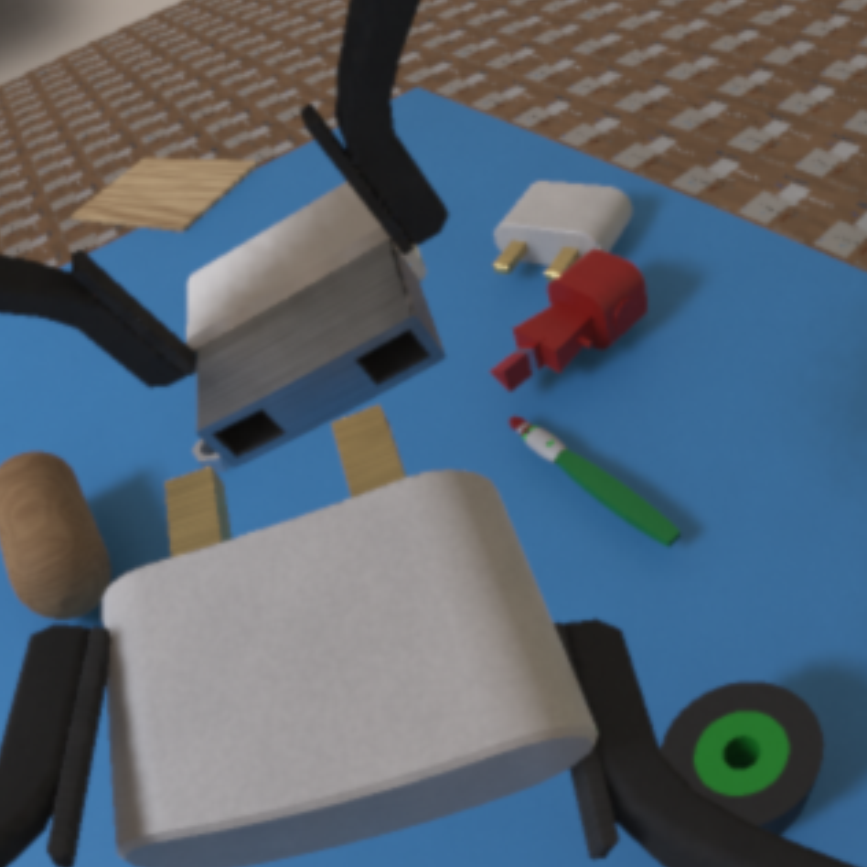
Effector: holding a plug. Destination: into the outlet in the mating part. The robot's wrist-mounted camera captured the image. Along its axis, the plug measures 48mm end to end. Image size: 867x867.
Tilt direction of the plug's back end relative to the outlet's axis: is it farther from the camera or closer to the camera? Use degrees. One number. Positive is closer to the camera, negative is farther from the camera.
-4

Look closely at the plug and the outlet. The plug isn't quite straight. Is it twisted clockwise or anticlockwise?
clockwise

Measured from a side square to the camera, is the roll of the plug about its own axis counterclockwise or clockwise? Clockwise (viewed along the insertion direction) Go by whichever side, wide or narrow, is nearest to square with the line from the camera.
counterclockwise

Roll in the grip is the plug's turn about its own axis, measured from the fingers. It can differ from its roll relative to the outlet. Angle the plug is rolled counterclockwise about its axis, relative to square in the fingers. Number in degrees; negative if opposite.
+21

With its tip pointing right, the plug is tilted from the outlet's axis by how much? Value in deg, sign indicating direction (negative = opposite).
-4

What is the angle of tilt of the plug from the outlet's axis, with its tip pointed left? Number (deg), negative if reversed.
+4

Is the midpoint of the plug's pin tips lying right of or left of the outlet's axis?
left

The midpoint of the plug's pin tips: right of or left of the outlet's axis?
left

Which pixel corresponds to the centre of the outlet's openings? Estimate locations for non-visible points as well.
(319, 397)

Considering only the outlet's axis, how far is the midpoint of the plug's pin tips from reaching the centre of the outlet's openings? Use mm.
7.8 mm

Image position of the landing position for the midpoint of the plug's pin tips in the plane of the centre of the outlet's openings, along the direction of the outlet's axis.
(271, 408)
